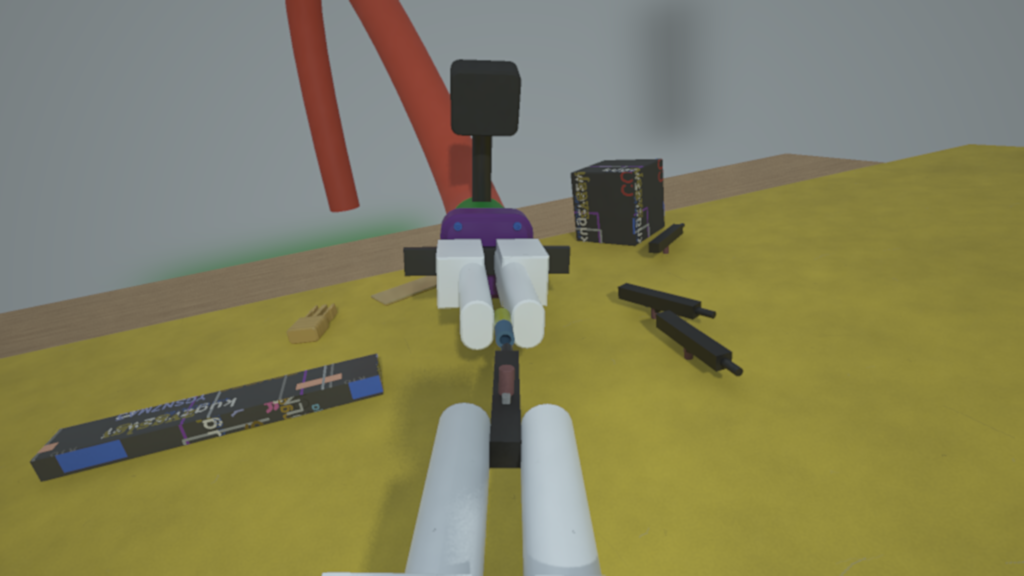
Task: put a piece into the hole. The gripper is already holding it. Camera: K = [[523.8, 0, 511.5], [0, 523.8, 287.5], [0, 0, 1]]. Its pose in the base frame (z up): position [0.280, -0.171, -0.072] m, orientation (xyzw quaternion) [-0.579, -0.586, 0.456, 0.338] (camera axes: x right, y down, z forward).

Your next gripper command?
Swing the piece's back end 4° to the right, pivoting on its leading end. Then slide it straight in.
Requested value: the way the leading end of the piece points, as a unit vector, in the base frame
[-0.99, -0.11, -0.03]
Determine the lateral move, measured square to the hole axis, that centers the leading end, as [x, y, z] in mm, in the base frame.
[0.0, -0.1, 0.0]
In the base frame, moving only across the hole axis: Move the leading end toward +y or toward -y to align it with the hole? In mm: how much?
0 mm
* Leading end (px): [507, 348]
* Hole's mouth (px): [505, 339]
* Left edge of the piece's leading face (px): [501, 348]
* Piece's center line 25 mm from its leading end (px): [506, 382]
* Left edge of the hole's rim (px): [499, 340]
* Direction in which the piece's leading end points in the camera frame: [0.00, -0.33, 0.95]
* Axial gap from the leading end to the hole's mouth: 7 mm
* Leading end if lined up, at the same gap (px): [506, 348]
